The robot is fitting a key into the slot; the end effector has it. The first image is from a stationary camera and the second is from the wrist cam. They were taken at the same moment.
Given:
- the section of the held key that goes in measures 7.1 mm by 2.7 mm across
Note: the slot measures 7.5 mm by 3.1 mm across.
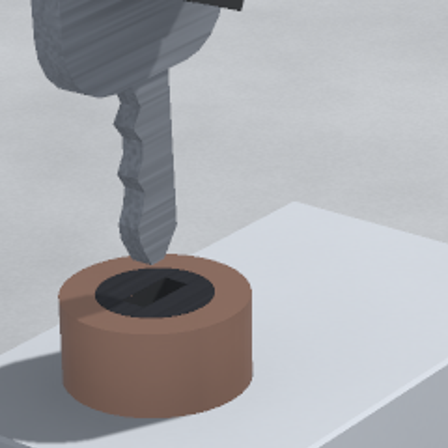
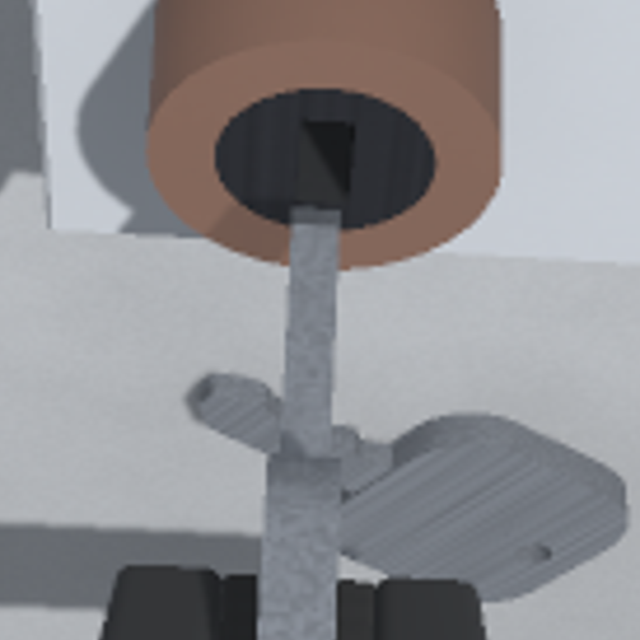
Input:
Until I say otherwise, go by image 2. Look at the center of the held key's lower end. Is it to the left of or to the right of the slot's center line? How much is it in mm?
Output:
0.5 mm left
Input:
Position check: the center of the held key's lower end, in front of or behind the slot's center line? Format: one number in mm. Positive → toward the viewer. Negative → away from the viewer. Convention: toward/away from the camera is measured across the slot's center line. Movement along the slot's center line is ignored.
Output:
-0.4
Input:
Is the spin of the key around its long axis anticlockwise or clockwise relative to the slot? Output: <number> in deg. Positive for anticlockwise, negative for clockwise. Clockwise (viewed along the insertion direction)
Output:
1
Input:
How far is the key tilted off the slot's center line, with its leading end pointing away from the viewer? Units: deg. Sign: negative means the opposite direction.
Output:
-1
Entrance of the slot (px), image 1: [154, 292]
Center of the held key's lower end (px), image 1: [148, 259]
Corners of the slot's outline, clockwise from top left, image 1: [121, 300], [165, 277], [187, 284], [143, 308]
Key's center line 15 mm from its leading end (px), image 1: [140, 128]
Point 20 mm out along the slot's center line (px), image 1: [149, 118]
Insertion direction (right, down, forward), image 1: [0.04, 0.88, 0.47]
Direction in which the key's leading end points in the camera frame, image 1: [0.06, 0.88, 0.48]
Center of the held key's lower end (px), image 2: [316, 220]
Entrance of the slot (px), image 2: [325, 162]
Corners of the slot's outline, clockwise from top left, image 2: [301, 119], [355, 122], [348, 203], [296, 200]
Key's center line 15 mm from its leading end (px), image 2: [305, 438]
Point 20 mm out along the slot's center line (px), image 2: [318, 447]
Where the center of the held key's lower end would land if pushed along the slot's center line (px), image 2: [317, 166]
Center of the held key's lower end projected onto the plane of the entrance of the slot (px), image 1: [149, 292]
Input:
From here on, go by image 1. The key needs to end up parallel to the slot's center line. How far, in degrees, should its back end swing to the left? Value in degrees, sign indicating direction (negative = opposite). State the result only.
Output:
-1
